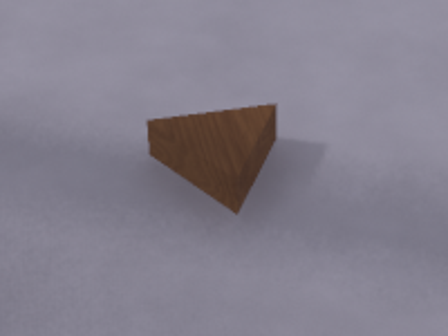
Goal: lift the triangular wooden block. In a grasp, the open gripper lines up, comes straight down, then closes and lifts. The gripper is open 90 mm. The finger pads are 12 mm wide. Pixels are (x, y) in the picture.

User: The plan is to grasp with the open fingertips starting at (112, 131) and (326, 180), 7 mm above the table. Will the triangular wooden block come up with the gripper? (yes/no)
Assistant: yes
